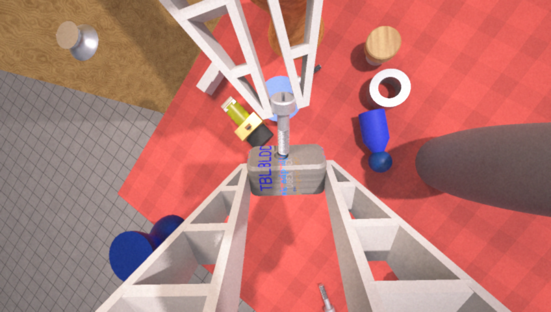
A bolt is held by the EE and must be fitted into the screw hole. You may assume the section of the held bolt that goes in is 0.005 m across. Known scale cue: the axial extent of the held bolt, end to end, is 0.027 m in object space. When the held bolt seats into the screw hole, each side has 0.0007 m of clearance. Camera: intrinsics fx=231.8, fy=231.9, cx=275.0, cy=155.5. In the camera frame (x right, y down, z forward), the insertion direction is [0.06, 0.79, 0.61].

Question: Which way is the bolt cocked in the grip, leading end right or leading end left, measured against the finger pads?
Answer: left

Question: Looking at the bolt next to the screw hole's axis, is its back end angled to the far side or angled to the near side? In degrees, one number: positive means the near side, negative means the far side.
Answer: 5

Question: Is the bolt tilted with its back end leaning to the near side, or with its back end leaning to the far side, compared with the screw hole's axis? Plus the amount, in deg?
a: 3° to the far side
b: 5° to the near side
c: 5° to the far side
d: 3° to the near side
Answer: b

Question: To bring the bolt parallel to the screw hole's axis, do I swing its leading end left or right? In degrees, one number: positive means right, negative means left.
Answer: 2

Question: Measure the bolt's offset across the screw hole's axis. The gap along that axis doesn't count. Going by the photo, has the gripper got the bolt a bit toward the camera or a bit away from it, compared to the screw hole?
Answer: A bit away from the camera, 1.6 mm.

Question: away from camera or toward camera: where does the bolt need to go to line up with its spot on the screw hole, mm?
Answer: toward camera, 1.6 mm
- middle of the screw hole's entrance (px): (281, 155)
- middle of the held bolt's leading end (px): (283, 151)
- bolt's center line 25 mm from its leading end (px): (283, 101)
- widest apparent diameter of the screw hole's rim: 14 px
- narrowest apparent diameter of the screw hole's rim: 9 px
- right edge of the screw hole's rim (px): (288, 154)
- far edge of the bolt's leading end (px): (283, 147)
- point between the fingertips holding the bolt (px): (285, 108)
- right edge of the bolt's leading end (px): (289, 151)
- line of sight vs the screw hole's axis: 53°
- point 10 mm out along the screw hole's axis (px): (280, 136)
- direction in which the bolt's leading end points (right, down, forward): [0.03, 0.73, 0.68]
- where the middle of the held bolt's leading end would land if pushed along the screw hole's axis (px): (283, 152)
